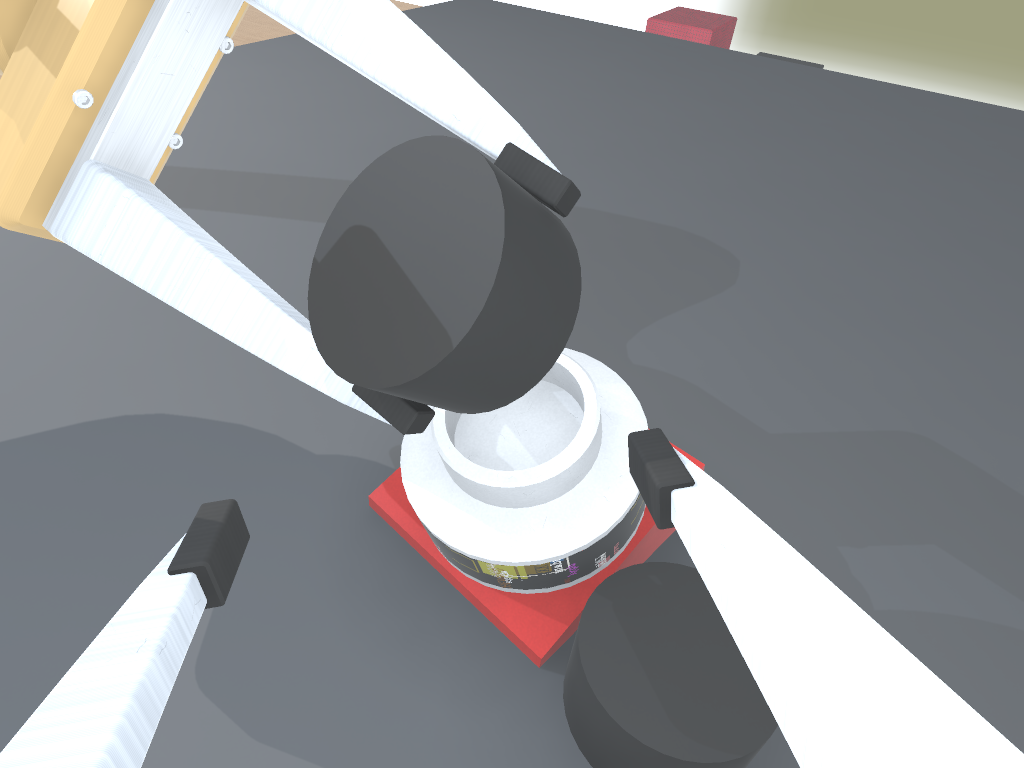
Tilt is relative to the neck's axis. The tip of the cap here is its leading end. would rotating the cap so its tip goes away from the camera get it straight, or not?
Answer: no
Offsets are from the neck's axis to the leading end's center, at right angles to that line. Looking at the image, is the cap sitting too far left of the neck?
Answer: Yes
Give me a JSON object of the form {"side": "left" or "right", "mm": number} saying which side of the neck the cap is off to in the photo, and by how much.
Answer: {"side": "left", "mm": 1.0}
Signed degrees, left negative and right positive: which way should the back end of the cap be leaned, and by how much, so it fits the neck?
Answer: +30°
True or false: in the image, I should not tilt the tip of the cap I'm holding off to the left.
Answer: False
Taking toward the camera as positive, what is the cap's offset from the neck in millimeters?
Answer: -2.4 mm
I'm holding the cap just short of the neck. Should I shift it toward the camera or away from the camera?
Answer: I should shift it toward the camera.
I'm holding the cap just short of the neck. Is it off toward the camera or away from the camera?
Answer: It's off away from the camera.
